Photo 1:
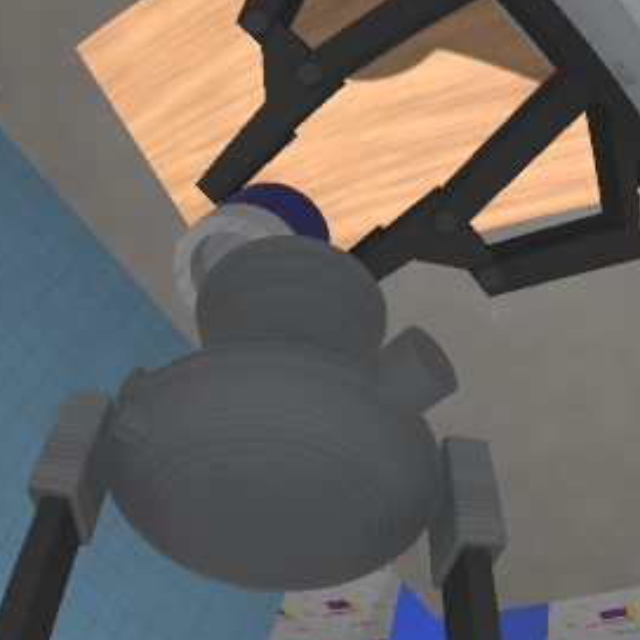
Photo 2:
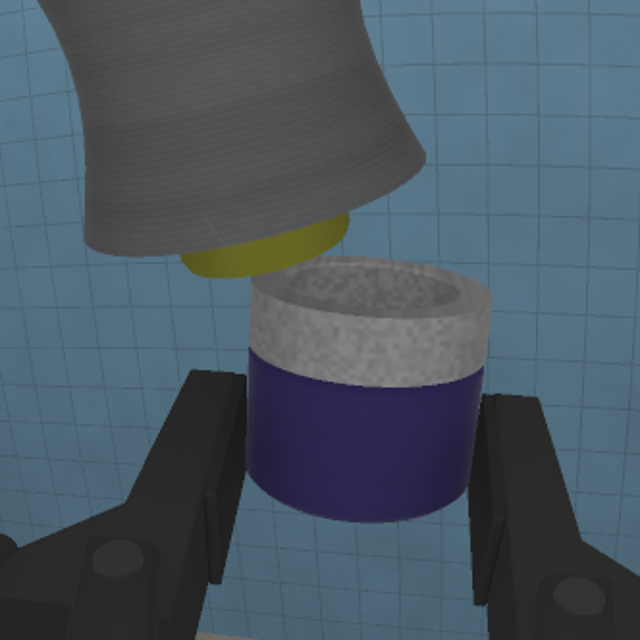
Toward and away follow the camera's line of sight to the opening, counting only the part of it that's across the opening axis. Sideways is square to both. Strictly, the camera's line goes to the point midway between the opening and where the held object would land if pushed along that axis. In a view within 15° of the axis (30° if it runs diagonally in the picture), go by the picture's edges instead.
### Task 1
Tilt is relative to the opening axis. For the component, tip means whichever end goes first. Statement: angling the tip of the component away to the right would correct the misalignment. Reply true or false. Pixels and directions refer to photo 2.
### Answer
false
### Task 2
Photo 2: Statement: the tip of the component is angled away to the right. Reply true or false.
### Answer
true
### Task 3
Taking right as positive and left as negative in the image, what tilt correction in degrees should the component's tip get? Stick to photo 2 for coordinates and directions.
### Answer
-15°
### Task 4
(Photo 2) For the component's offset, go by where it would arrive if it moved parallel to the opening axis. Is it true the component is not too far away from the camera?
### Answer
Yes
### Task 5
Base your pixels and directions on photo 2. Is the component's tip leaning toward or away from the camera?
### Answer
It's leaning away from the camera.
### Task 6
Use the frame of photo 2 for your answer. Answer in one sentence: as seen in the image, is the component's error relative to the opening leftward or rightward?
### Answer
Its error is leftward.
